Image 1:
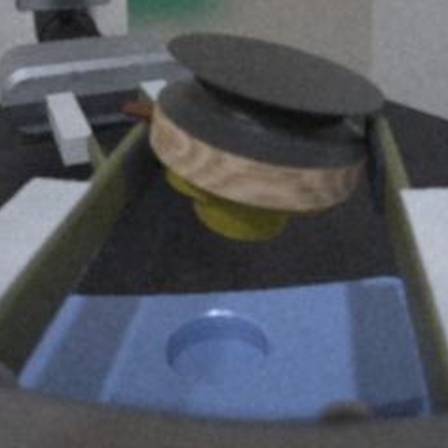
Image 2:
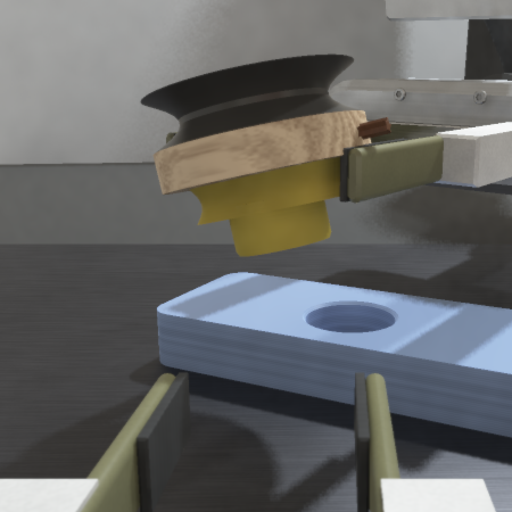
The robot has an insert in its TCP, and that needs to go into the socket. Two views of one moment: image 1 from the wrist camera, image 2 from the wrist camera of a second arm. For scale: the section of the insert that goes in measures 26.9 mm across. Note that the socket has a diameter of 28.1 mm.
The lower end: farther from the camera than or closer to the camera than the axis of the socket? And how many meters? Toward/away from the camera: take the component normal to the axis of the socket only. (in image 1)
Farther, 0.0249 m

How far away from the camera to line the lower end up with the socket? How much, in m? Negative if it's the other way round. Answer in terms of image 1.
-0.0249

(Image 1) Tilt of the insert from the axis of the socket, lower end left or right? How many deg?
Left, 14.9 deg

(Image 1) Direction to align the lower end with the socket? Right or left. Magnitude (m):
Left, 0.0097 m

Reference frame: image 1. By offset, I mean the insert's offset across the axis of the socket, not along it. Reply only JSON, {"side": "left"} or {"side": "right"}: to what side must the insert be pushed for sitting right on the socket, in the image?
{"side": "left"}

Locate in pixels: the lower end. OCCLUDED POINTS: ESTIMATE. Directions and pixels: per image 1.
[239, 214]

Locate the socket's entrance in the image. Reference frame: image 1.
[217, 344]

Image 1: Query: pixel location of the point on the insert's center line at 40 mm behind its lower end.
[272, 86]

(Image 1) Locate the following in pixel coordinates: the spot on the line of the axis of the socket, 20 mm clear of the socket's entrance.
[209, 288]

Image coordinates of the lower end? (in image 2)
[285, 246]

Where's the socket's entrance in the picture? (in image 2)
[350, 315]

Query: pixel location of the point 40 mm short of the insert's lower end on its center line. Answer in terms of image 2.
[253, 101]

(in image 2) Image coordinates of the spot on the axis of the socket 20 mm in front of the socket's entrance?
[351, 253]

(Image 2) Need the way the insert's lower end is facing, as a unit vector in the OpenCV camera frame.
[0.21, 0.97, 0.13]

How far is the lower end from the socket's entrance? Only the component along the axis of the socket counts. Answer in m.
0.0269 m

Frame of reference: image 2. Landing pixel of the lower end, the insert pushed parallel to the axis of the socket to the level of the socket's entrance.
[285, 337]

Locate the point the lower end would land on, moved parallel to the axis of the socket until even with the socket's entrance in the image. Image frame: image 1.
[245, 288]

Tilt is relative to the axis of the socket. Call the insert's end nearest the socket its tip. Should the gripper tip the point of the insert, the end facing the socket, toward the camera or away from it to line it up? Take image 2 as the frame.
Away from it

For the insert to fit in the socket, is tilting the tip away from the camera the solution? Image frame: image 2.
Yes
